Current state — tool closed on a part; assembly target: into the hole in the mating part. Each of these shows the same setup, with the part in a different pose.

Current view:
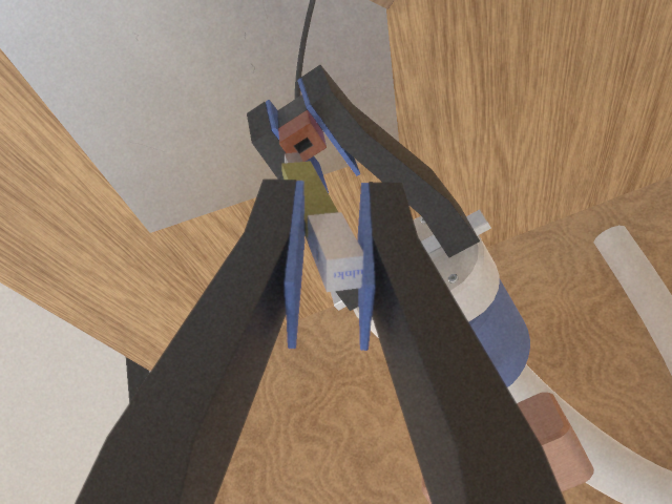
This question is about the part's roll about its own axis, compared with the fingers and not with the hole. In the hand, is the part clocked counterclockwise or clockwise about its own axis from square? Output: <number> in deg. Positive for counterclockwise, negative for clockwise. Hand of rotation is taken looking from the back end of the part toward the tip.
1
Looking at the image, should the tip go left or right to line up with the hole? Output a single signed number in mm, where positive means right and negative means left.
4.8
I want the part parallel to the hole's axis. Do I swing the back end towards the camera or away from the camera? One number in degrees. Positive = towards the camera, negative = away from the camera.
-5
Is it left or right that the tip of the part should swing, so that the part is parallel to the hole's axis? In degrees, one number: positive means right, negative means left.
7
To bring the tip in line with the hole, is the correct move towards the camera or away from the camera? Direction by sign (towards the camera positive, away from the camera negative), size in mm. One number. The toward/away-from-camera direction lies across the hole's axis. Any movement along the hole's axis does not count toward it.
2.1
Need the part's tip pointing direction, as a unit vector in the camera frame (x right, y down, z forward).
[-0.23, -0.49, 0.84]

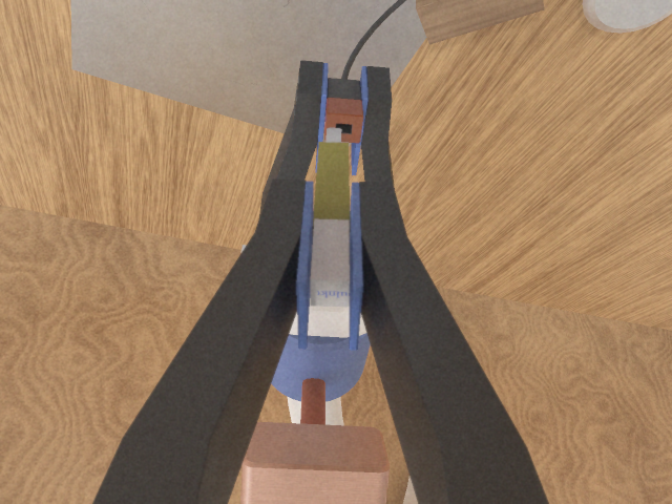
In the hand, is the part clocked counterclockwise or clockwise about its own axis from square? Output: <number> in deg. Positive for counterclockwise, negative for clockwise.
0
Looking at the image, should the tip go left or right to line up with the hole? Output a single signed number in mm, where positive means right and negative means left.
3.5
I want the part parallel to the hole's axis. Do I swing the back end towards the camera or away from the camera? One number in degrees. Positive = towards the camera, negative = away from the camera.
0
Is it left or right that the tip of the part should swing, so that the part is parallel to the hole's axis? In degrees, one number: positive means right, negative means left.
-1
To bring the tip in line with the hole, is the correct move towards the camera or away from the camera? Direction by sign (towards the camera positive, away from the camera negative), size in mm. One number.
-4.2
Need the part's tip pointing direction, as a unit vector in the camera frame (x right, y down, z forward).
[0.01, -0.65, 0.76]

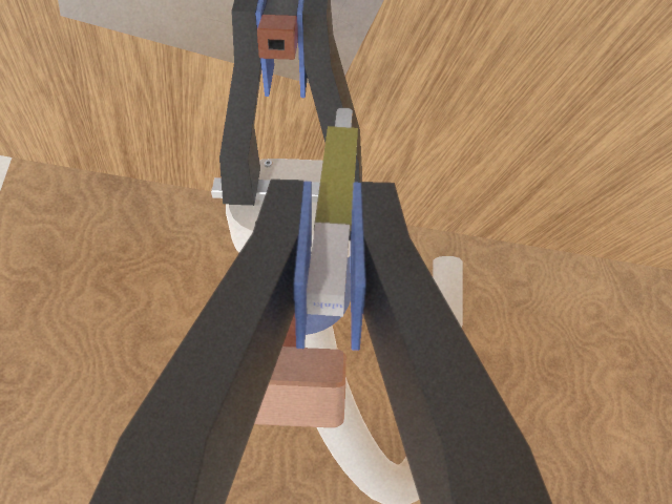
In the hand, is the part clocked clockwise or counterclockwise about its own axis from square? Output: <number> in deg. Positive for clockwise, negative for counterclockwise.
0
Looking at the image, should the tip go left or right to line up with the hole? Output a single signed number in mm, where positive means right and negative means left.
-27.1
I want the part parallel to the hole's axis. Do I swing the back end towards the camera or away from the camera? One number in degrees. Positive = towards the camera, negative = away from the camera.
5
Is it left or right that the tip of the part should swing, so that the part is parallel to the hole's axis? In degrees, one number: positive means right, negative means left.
-1
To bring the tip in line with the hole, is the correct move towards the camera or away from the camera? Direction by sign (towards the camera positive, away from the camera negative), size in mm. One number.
4.3
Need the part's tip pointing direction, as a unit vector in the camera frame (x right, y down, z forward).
[0.07, -0.76, 0.65]

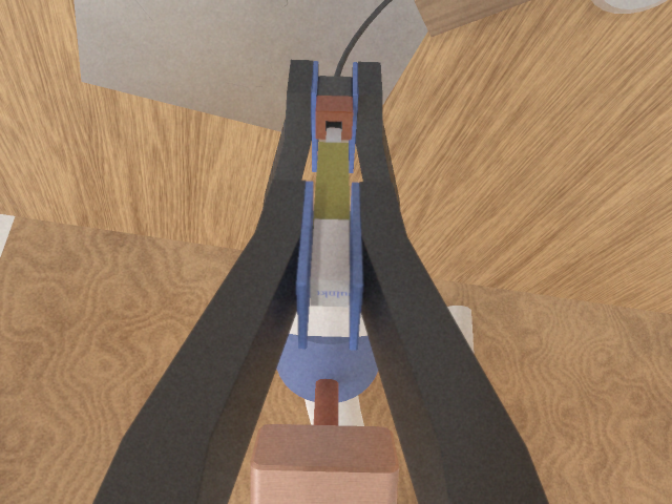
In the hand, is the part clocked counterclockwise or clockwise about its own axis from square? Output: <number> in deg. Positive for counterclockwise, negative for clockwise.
0
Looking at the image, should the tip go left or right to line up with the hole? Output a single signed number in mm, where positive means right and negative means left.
-0.1
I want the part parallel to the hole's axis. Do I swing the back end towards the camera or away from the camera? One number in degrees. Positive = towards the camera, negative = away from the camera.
0
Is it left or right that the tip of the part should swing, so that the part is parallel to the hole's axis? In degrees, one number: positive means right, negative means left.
0
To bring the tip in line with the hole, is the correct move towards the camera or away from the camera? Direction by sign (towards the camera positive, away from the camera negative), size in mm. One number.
-2.3
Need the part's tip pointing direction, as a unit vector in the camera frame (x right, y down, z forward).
[0.01, -0.65, 0.76]

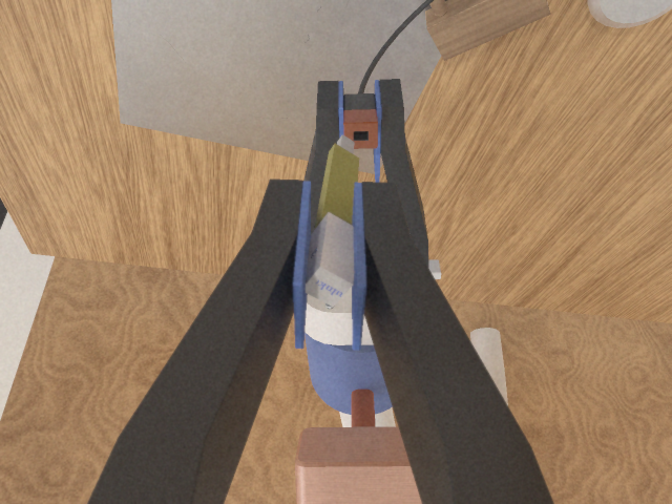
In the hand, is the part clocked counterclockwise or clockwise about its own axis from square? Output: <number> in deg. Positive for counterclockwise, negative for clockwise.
-31
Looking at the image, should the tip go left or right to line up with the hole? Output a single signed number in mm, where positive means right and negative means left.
5.5
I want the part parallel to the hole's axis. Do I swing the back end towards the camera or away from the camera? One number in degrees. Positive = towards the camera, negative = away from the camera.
0
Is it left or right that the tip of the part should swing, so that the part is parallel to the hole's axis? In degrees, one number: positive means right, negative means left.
-3
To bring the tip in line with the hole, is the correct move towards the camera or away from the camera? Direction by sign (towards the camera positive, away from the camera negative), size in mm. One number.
-9.7
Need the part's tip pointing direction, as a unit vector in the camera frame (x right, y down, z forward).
[0.07, -0.60, 0.80]
